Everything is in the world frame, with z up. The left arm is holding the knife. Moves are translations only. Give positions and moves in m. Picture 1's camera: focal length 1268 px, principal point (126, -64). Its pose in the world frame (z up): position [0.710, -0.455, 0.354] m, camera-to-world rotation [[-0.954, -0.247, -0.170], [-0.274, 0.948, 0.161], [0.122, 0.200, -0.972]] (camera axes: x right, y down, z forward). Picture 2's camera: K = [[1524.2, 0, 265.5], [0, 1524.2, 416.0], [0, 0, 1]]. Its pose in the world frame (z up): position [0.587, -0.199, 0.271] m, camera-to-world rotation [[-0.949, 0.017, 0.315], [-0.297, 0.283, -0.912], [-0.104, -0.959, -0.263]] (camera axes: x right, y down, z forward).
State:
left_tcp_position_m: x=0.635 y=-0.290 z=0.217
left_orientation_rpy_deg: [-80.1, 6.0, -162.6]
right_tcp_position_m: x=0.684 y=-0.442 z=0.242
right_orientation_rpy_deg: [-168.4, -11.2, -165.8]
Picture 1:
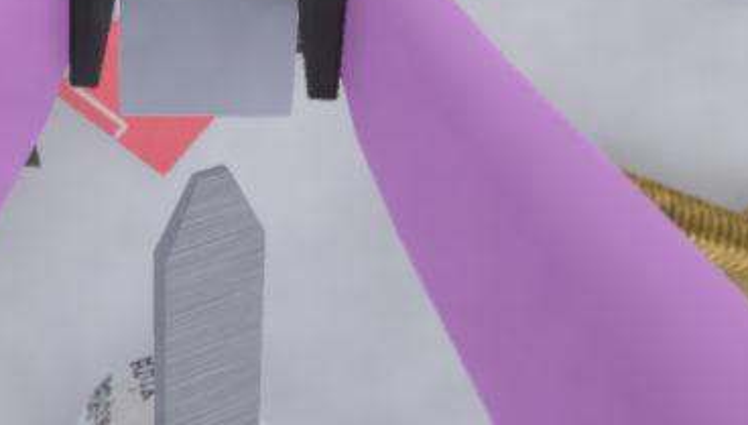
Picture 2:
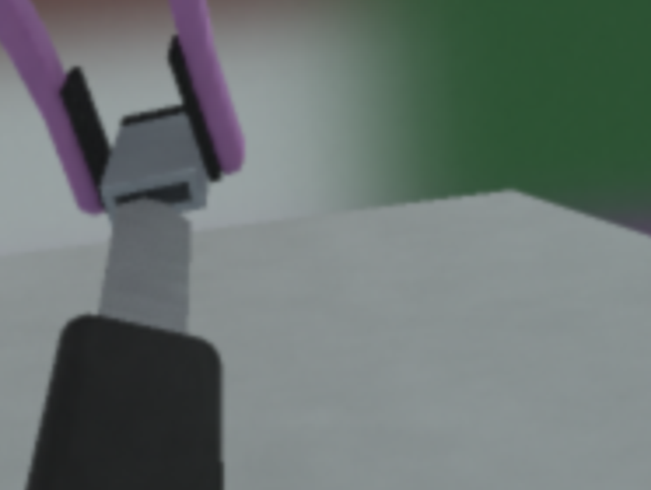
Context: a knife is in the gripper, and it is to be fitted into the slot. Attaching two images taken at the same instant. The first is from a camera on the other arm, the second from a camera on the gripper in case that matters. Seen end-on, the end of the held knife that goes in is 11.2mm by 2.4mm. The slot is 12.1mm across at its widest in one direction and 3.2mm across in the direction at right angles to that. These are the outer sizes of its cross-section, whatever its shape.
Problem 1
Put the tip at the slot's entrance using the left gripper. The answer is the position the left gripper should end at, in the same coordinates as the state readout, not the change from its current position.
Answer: x=0.638 y=-0.297 z=0.217
